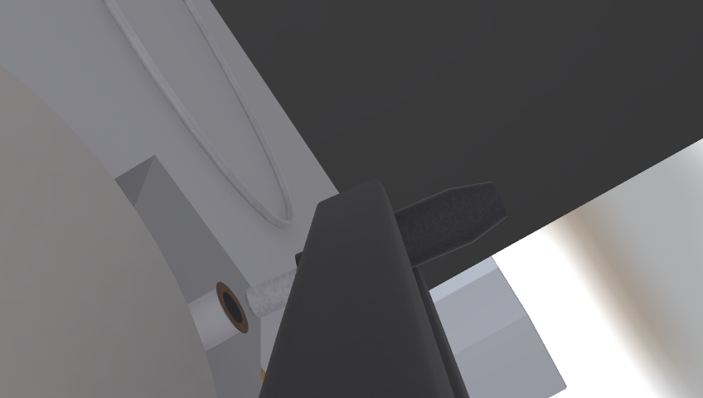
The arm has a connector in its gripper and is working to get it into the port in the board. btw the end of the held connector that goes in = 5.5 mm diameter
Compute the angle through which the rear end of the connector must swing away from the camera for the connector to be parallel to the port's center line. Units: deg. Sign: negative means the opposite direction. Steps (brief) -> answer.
If it were straight, the connector would be seen about 74° from end-on
It's seen about 75° from end-on
Its rear end leans 75 - 74 = 1° further from the camera, so its tip points nearer to the camera
Final answer: -1

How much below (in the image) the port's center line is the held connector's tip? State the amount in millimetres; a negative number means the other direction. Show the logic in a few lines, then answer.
Tip at (249, 305), port at (232, 307)
Gap along the axis ≈ 2.6 mm
Pushed straight in, it lands at (236, 312)
Its miss has a component of 6.3 px toward the bottom of the picture
Scale that way ≈ 5.81 px/mm
Offset = 6.3 / 5.81 = 1.1 mm
Final answer: 1.1

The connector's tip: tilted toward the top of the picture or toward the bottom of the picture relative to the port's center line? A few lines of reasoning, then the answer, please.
Tip at (249, 305)
30 mm back along its center line: (409, 237)
If it were straight, that would be at (400, 219)
The difference has a component of 20.1 px toward the bottom of the picture
At about 5.94 px/mm, that's 20.1 / 5.94 = 3.4 mm
Its rear end leans asin(3.4 / 30) = 7° that way, so its tip points toward the top of the picture
Final answer: up

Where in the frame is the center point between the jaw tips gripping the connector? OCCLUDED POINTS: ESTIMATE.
(371, 243)

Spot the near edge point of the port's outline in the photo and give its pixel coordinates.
(227, 310)

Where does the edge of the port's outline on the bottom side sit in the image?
(241, 323)

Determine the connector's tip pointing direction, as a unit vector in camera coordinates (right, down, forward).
[-0.92, 0.39, 0.08]

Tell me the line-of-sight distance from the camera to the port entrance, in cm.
13.4 cm

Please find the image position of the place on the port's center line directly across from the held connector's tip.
(245, 300)

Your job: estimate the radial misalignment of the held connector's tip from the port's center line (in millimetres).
1.2 mm
